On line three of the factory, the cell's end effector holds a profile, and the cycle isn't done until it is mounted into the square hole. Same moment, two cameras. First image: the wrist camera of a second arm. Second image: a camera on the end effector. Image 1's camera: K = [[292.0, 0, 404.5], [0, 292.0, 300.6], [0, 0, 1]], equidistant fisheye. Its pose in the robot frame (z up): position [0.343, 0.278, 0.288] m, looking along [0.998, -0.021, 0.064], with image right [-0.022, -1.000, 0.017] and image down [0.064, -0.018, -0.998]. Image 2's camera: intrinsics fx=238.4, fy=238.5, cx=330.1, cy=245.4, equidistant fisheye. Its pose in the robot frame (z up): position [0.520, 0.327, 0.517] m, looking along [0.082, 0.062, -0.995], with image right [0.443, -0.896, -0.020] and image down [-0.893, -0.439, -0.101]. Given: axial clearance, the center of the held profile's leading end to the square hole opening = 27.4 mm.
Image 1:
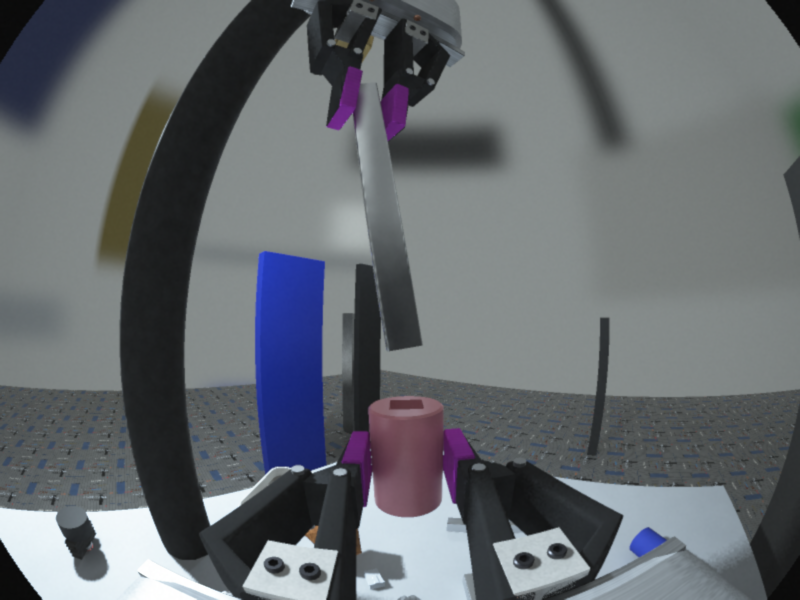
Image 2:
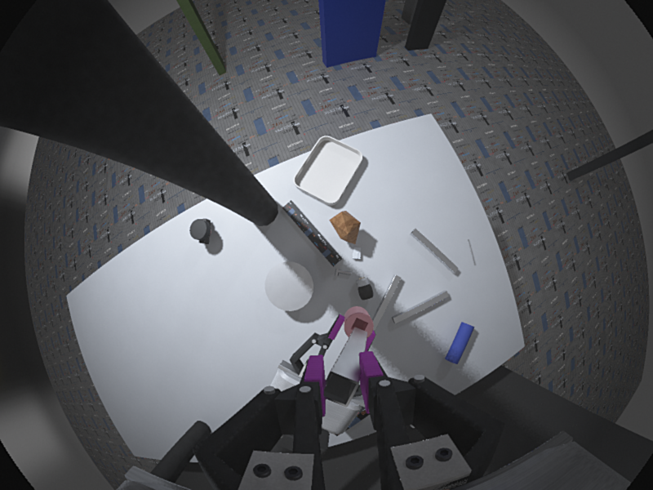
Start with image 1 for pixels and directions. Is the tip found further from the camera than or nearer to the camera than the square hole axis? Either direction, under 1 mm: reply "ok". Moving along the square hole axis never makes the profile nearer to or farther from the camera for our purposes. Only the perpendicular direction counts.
Nearer
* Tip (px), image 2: x=358, y=336
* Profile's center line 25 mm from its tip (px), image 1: x=394, y=290
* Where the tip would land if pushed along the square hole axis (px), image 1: x=405, y=407
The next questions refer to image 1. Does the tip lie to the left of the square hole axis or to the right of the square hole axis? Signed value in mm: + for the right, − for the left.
-0.5
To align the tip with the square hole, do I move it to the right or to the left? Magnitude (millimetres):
0.5 mm right
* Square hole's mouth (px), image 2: x=359, y=326
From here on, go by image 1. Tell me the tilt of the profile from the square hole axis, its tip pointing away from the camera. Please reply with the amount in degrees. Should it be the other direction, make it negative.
0
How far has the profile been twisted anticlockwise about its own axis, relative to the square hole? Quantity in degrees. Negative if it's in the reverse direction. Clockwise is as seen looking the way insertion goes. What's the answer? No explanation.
5
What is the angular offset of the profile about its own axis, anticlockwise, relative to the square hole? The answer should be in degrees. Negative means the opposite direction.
5
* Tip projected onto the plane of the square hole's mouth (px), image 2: x=357, y=329
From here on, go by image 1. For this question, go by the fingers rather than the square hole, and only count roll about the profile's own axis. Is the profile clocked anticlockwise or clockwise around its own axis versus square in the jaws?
Clockwise
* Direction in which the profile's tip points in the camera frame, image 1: [0.16, 0.98, -0.07]
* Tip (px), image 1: x=403, y=347
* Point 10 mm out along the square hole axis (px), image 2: x=360, y=328
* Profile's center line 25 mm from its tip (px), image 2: x=356, y=341
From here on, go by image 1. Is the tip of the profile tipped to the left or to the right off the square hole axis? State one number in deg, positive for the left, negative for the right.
-8
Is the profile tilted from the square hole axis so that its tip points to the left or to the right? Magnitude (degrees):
8° right
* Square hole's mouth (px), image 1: x=406, y=404
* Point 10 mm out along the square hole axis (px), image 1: x=405, y=383
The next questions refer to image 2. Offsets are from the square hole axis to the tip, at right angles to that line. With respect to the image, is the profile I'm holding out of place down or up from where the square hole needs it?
down
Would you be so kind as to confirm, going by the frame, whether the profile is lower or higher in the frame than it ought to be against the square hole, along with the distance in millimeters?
Lower, 4.5 mm
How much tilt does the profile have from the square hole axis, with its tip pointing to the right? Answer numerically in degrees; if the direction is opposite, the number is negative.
7
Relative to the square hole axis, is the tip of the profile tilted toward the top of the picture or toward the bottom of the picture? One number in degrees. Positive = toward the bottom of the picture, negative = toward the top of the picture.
4
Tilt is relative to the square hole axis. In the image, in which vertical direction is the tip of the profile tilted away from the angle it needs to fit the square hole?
Down
